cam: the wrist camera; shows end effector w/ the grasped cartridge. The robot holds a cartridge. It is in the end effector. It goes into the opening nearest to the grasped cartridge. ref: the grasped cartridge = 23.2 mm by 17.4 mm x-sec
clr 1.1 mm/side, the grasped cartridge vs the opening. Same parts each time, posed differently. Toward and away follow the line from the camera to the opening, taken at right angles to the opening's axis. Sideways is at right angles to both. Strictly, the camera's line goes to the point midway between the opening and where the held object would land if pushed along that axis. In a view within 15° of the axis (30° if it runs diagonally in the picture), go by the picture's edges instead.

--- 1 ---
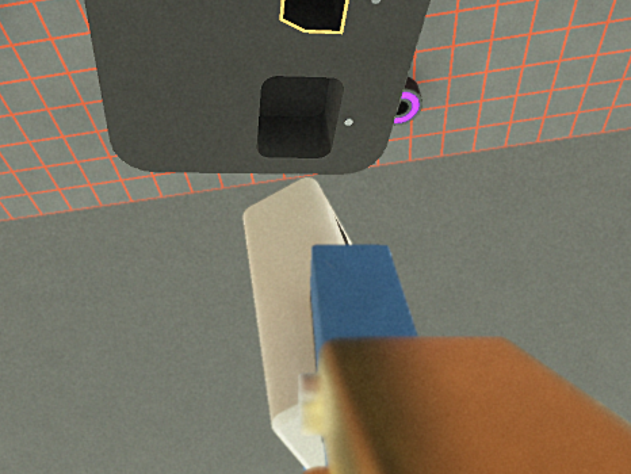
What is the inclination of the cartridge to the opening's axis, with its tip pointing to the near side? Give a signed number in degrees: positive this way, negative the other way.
-19.9
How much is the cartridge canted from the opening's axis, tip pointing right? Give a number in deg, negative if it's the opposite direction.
-4.8
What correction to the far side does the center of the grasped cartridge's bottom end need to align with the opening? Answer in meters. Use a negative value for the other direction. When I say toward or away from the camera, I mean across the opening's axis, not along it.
-0.0014
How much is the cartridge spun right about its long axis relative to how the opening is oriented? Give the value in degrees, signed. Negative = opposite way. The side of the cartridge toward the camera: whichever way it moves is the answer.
-31.4
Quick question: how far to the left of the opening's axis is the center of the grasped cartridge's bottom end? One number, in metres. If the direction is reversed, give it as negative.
0.0029
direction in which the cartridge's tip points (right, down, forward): [-0.13, -0.58, 0.81]

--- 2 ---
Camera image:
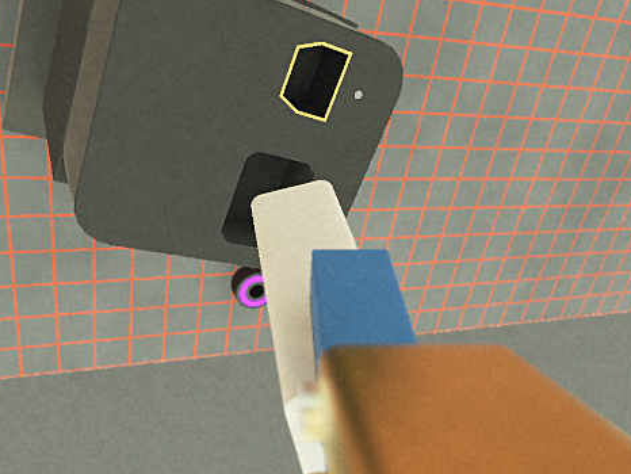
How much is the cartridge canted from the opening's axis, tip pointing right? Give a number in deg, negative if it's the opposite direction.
11.7
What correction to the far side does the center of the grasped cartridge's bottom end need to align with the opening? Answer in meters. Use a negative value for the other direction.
0.0058
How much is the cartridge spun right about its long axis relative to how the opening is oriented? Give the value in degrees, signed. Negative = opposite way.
-33.7
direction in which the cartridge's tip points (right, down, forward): [-0.13, -0.58, 0.81]

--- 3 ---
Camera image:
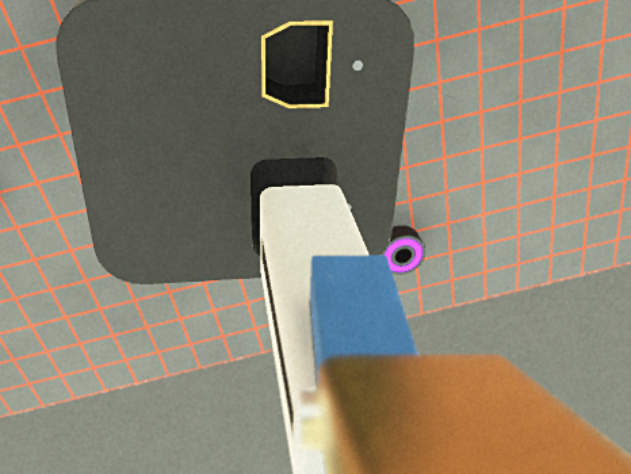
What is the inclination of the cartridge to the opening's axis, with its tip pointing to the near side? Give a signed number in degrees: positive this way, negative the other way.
0.0
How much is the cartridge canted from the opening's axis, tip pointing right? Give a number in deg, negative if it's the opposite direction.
0.0
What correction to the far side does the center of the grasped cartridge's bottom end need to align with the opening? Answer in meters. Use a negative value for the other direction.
0.0000
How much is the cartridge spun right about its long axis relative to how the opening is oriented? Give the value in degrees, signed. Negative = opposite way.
0.0
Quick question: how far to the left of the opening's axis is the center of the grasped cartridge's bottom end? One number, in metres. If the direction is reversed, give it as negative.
0.0000
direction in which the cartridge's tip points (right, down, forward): [-0.13, -0.58, 0.81]

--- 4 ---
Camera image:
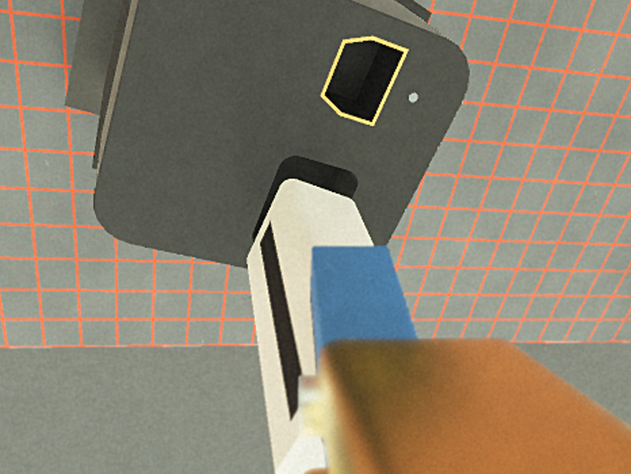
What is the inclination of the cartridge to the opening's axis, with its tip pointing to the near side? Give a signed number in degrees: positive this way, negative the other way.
-2.2
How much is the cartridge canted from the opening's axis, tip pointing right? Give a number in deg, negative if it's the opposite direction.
2.6
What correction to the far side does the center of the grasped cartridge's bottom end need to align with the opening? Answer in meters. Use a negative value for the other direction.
0.0023
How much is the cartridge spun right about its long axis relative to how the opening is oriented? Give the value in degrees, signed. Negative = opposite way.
2.9
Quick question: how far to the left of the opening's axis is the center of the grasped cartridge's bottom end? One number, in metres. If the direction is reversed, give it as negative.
0.0026
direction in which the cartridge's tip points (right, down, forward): [-0.13, -0.58, 0.81]

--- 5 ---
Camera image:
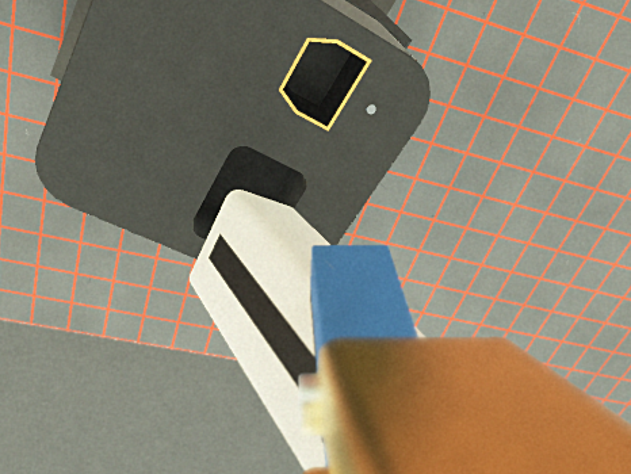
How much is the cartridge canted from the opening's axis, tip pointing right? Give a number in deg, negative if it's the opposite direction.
-19.8
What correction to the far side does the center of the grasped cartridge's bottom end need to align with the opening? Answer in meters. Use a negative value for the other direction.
-0.0016
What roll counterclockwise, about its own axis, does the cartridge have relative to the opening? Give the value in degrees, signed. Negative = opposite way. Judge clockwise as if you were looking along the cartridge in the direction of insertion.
0.5
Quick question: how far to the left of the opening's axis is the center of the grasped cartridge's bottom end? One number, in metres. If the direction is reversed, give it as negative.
0.0023
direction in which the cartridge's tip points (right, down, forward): [-0.43, -0.52, 0.74]

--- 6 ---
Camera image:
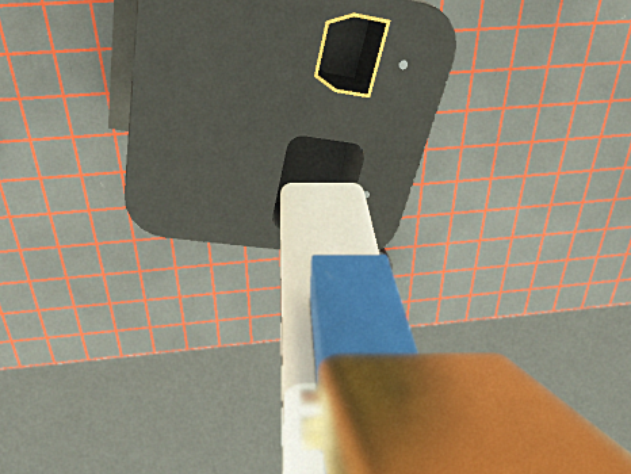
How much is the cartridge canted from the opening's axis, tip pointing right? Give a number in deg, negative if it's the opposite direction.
7.0
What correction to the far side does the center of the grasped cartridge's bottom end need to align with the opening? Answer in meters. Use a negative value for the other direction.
0.0022
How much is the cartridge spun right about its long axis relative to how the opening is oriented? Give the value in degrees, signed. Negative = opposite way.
-10.9
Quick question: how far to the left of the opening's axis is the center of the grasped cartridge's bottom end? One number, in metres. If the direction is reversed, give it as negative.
0.0029
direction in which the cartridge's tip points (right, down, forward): [-0.02, -0.59, 0.81]

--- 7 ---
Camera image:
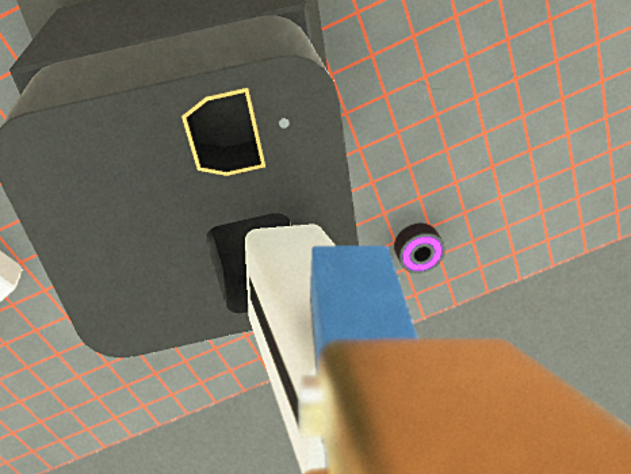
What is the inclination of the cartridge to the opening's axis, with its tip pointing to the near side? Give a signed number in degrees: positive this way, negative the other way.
-11.2
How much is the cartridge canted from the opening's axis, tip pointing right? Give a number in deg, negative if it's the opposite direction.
-6.3
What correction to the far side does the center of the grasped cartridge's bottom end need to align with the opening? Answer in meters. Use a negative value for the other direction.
0.0004
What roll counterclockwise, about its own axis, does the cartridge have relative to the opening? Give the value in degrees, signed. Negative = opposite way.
-11.3
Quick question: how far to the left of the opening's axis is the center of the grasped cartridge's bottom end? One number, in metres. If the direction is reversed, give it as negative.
-0.0058
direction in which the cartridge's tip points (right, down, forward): [-0.21, -0.39, 0.90]

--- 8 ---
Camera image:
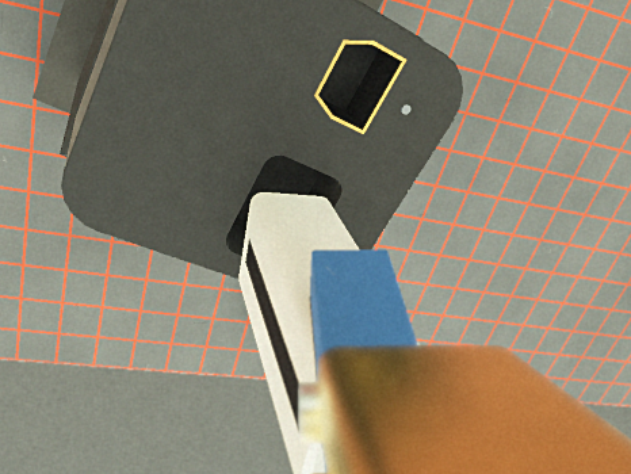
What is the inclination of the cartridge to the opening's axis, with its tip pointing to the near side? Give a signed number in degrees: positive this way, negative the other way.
0.0
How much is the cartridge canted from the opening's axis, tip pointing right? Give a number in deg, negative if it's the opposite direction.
-0.6
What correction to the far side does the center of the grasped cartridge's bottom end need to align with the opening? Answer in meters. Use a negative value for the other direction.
-0.0022
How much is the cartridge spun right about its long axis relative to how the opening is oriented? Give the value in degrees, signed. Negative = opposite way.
-18.2
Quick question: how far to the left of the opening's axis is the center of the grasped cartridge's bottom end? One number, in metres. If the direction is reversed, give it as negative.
0.0023
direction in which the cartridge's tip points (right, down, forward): [-0.22, -0.54, 0.81]
